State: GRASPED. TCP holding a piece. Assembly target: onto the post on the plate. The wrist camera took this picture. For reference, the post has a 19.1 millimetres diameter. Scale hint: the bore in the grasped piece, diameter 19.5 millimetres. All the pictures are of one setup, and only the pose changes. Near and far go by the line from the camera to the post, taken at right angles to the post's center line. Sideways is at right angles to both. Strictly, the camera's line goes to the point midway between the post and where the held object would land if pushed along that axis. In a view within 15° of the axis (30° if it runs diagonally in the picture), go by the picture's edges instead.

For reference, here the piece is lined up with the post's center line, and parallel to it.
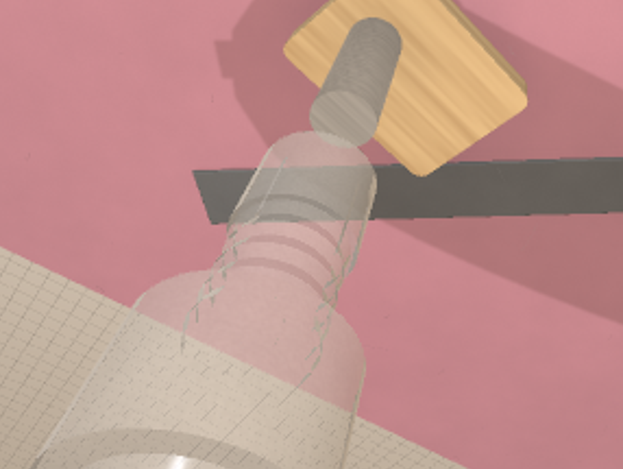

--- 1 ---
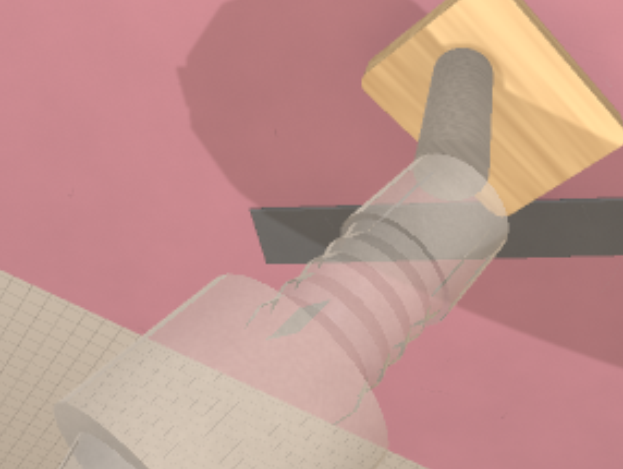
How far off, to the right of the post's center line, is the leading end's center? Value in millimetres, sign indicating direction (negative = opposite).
+2
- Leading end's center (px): [456, 205]
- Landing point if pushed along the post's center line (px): [459, 171]

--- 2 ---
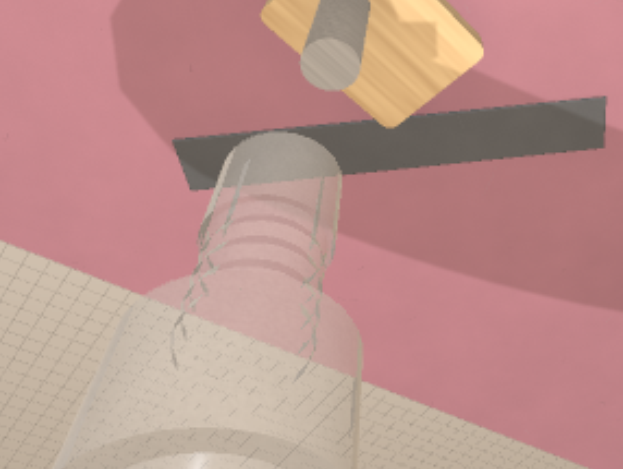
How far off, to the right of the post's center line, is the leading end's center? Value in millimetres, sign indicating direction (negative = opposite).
-4
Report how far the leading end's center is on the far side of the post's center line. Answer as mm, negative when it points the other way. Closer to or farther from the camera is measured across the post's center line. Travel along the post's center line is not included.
+3
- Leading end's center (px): [283, 179]
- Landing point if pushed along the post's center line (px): [315, 68]

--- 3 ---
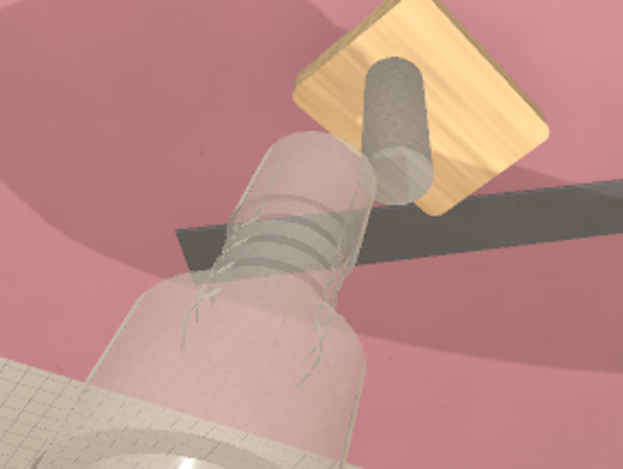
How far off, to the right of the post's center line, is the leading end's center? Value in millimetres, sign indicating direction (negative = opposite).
-19
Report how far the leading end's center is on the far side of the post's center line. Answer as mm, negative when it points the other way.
-3
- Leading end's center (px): [319, 178]
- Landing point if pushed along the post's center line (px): [321, 165]

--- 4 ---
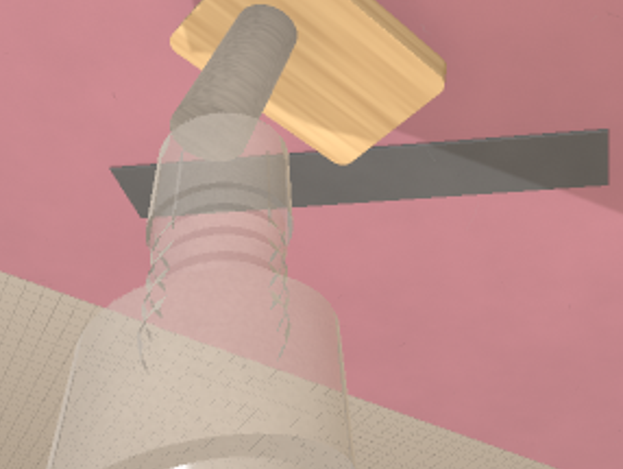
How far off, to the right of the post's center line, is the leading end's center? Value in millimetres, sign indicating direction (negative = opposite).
+6
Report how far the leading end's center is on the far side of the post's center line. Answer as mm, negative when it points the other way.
-7
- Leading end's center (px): [225, 160]
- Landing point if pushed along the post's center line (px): [243, 126]

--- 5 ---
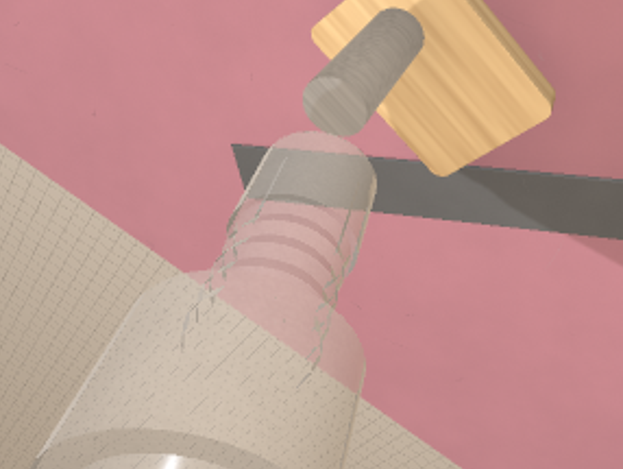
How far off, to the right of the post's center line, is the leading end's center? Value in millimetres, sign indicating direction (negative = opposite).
+8
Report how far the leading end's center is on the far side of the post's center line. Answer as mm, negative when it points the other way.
0
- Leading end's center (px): [319, 178]
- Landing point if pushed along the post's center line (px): [358, 127]

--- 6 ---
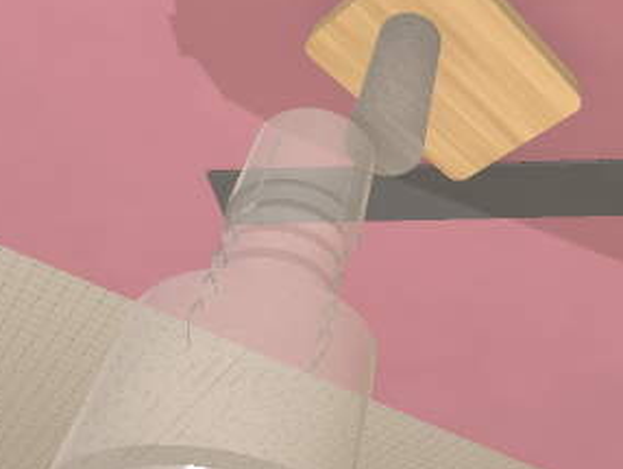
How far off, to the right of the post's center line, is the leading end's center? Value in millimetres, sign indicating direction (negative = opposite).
-15
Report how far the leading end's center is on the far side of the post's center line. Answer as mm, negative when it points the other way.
+6
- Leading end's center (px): [316, 154]
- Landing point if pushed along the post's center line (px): [318, 147]

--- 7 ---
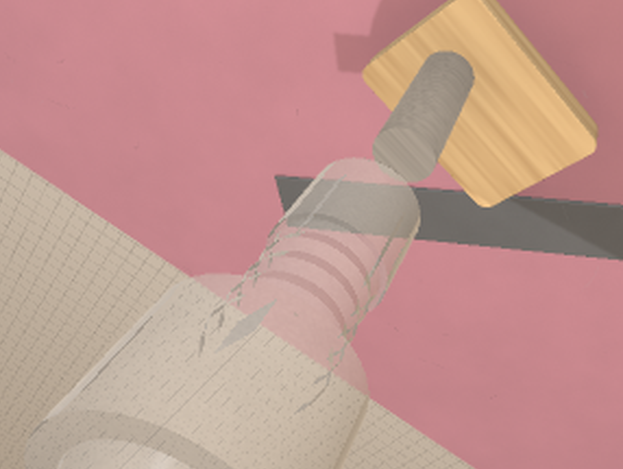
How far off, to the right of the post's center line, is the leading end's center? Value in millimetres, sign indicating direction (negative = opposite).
-2
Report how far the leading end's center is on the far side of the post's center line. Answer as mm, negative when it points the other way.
-3
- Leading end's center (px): [366, 206]
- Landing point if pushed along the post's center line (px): [401, 144]
